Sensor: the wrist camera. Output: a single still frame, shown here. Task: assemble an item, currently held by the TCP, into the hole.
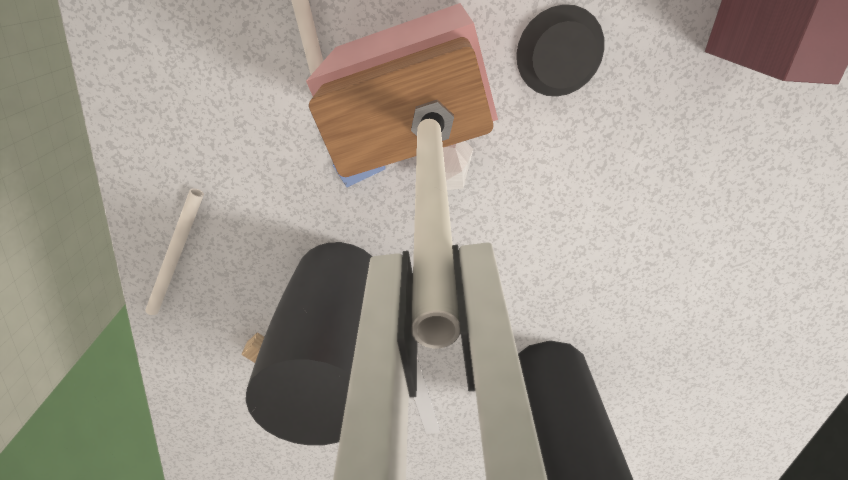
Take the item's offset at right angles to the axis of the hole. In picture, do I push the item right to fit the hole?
Yes

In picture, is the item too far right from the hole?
No

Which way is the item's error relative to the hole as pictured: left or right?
Left
